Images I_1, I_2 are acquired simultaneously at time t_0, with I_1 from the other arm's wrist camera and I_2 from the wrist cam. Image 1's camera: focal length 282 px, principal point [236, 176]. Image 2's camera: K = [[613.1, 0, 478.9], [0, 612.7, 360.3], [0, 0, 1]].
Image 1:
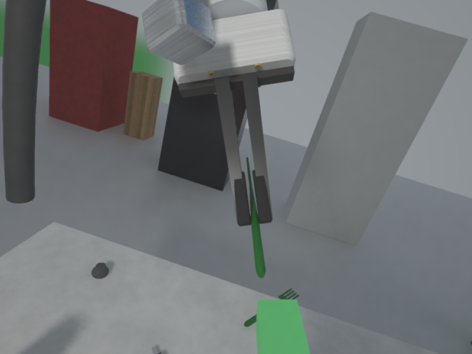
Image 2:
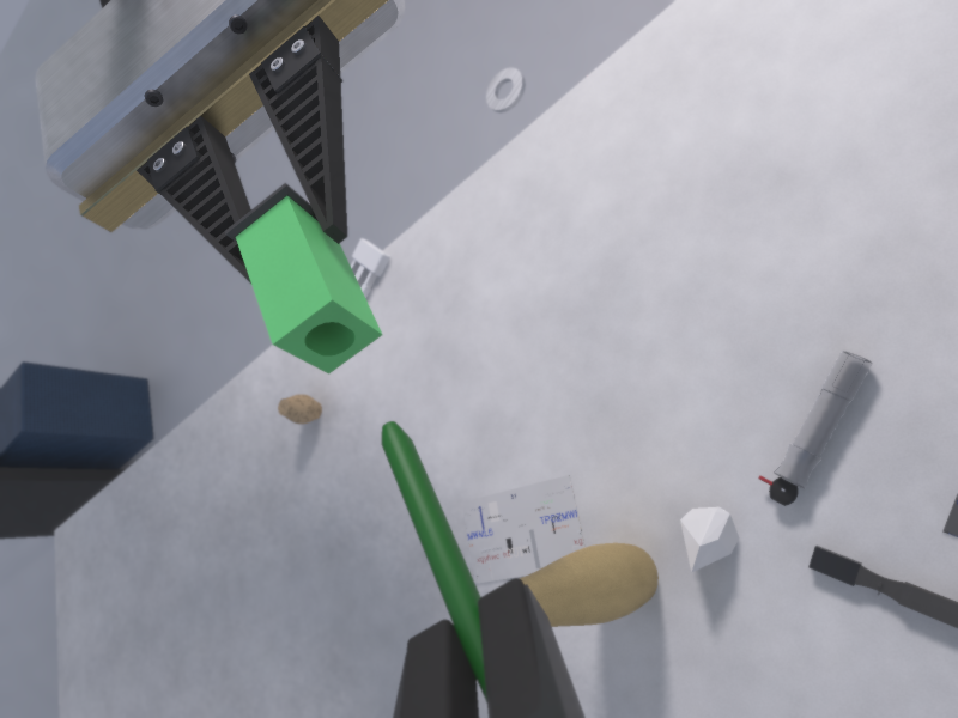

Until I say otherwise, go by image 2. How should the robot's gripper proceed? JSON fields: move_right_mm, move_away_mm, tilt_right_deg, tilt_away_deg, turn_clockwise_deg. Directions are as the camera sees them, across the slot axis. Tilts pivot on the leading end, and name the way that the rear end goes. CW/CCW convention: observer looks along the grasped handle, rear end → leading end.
{"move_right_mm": -4.6, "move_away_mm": -0.5, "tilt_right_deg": 1, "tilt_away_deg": 4, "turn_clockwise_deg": -8}
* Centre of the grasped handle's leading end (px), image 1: [261, 274]
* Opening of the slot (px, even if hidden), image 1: [275, 316]
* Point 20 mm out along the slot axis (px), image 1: [270, 281]
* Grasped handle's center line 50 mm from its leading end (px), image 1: [254, 217]
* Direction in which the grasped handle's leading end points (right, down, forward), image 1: [0.01, 0.48, -0.88]
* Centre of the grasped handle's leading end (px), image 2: [391, 427]
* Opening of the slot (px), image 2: [330, 339]
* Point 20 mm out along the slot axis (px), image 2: [358, 408]
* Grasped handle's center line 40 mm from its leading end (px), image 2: [466, 608]
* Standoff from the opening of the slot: 27 mm
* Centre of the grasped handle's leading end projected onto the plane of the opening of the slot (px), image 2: [349, 333]
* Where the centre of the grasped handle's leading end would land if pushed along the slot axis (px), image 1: [266, 319]
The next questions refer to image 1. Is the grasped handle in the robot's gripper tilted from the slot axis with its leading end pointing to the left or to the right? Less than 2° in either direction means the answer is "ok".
ok
